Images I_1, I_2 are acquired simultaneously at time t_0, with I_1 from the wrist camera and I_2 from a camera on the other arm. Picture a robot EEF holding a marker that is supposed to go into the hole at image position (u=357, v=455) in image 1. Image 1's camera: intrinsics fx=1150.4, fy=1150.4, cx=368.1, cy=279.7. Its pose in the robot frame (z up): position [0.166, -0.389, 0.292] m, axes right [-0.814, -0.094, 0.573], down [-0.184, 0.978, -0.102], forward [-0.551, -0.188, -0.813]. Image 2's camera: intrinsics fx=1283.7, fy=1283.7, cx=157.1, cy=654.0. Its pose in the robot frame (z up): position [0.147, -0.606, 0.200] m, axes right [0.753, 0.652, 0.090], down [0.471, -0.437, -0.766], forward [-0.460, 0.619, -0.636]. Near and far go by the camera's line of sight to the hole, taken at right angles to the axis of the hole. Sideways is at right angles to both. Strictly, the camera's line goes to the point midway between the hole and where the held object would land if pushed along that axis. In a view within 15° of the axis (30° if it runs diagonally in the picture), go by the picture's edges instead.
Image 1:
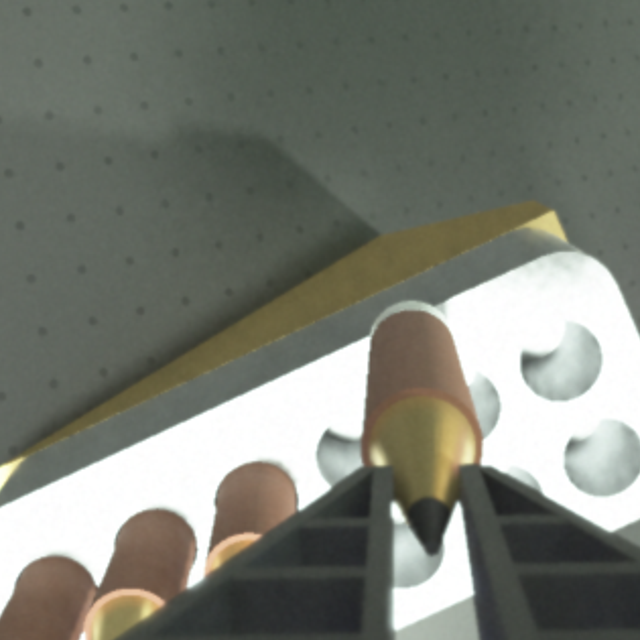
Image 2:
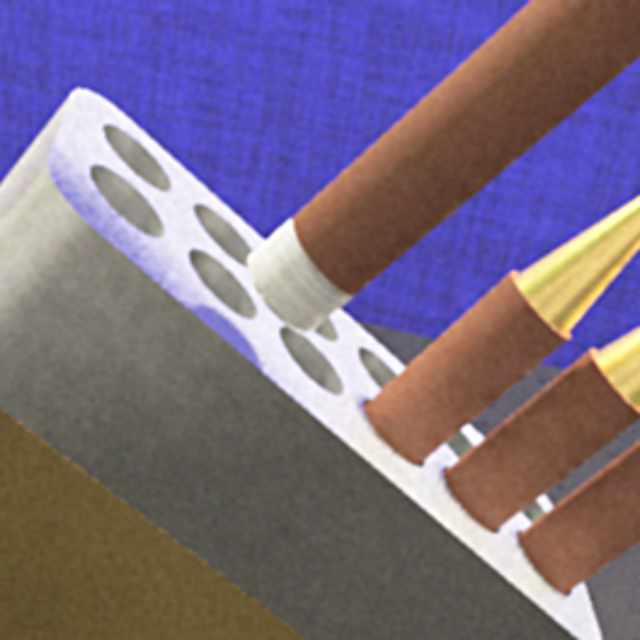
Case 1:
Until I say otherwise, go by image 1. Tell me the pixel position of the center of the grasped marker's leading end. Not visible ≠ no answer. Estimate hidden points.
[411, 341]
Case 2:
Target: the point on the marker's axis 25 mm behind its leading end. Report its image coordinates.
[414, 368]
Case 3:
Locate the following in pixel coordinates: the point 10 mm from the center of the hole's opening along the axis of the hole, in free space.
[360, 471]
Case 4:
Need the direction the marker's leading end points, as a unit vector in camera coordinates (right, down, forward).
[0.02, -0.14, 0.99]
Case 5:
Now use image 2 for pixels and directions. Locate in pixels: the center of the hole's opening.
[312, 360]
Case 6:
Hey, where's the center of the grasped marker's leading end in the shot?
[277, 296]
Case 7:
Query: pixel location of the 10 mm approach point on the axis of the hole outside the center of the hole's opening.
[348, 326]
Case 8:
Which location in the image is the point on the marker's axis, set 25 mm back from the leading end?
[387, 201]
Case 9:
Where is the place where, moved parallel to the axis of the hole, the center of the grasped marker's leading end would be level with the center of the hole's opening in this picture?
[233, 341]
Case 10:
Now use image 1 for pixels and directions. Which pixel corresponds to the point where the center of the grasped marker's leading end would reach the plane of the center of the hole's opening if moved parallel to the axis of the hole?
[406, 329]
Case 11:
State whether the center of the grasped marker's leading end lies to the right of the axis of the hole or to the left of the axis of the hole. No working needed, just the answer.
right
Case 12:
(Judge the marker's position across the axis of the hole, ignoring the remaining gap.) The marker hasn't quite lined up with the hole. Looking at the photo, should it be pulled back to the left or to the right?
It should be pulled back to the left.
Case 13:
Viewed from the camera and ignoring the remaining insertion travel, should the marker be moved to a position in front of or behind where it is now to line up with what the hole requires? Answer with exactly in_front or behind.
behind
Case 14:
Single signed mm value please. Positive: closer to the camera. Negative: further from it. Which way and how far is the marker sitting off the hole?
24.4
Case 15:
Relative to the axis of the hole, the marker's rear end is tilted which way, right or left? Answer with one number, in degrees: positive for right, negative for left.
-4
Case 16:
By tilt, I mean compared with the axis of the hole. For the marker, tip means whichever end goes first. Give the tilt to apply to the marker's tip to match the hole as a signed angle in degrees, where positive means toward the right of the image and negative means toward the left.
-4°
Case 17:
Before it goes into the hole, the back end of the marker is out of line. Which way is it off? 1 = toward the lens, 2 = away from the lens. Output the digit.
1
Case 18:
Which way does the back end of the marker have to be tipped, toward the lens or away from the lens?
Away from the lens
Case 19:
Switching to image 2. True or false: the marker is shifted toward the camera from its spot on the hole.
True
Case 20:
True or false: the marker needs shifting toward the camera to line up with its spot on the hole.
False
